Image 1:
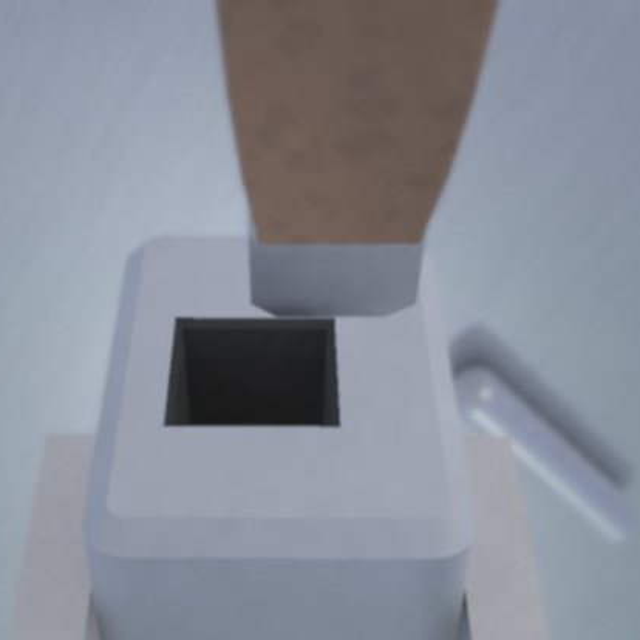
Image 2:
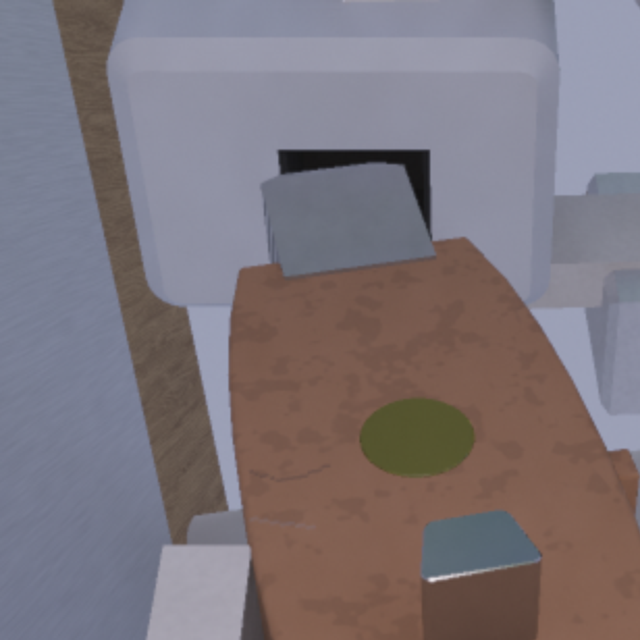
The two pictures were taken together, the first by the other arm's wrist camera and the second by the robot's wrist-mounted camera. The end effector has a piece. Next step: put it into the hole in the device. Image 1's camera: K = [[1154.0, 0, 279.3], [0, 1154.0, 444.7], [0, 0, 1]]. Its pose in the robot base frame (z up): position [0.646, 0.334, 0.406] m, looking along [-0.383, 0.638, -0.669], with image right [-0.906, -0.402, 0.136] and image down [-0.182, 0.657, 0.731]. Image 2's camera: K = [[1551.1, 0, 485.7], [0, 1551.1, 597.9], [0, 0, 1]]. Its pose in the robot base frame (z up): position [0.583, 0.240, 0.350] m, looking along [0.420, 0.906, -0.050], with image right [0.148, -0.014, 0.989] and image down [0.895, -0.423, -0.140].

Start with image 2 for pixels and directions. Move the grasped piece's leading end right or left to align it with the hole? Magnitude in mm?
right, 2.6 mm
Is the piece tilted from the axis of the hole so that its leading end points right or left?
left
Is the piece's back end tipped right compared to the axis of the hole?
yes
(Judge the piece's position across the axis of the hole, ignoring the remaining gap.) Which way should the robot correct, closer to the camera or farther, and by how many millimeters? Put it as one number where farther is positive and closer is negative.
+6.0 mm
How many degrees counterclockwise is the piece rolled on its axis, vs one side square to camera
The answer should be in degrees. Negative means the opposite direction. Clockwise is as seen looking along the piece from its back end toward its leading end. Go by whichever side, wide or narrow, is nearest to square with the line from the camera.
-10.3
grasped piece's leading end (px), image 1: [329, 275]
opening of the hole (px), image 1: [253, 369]
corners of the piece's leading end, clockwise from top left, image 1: [276, 235], [380, 235], [385, 316], [276, 316]
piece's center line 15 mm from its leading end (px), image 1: [336, 133]
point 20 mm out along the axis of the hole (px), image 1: [250, 160]
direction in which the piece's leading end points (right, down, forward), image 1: [0.00, 0.54, 0.84]
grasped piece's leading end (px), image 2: [329, 210]
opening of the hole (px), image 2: [357, 214]
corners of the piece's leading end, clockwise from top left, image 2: [278, 175], [374, 162], [378, 243], [286, 255]
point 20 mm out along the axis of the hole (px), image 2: [347, 345]
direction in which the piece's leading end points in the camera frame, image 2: [-0.24, -0.73, 0.64]
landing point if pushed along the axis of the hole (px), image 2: [334, 157]
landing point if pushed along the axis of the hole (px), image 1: [326, 355]
